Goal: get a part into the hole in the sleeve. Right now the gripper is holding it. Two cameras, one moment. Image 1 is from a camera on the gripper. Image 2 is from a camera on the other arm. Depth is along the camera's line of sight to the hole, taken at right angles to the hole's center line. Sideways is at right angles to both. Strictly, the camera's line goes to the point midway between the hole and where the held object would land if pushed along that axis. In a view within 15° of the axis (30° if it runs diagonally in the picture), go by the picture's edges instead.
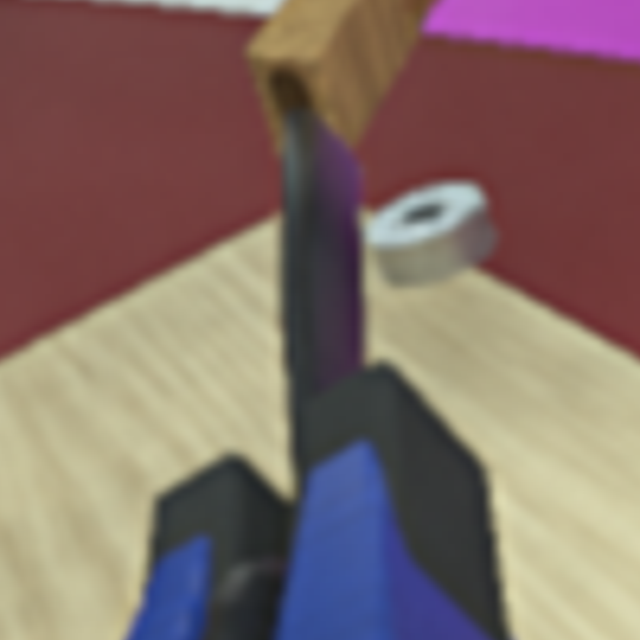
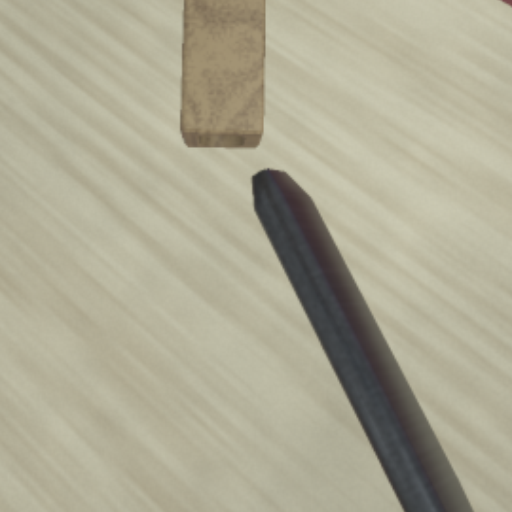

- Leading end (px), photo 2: (268,175)
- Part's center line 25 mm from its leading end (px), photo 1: (323,237)
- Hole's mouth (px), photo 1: (295,109)
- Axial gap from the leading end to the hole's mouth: 4.1 mm

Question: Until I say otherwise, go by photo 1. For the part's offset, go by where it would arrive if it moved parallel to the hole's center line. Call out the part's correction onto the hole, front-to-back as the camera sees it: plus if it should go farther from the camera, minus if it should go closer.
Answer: +4.0 mm
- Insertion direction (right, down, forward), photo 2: [0.02, -0.99, 0.17]
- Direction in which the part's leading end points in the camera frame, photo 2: [-0.42, -0.83, 0.37]
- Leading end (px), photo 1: (322,132)

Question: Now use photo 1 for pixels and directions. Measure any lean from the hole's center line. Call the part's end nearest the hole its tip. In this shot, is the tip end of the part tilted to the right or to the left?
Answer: It's tilted to the left.

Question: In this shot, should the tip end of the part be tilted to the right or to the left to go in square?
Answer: It should be tilted to the right.
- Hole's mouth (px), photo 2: (221,140)
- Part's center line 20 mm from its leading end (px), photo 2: (345,326)
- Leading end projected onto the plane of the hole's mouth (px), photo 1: (336,109)

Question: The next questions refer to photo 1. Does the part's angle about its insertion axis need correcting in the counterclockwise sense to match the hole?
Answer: No.
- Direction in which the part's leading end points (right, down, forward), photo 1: [0.00, -0.55, 0.84]
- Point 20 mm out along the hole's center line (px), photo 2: (217,307)
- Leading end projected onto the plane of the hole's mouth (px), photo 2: (269,141)
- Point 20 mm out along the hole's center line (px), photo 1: (224,221)

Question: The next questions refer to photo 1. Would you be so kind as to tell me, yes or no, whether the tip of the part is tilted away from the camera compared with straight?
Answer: Yes

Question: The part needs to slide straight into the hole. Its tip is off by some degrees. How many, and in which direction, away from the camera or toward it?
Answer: 27 degrees, away from the camera.
